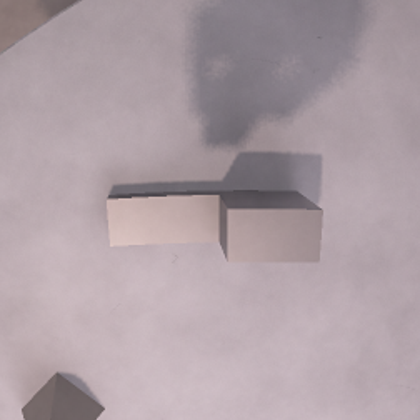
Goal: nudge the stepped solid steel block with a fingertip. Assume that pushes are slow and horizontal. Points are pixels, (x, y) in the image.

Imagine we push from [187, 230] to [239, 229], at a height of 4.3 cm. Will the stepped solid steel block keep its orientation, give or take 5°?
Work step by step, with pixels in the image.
In the image, it goes mostly right.
The center of mass is at [238, 221]. Projected to the push's height, it's at [243, 229].
The push's line passes through the center of mass.
Pushing right, through the center of mass, slides it with almost no turn.
Answer: Yes.
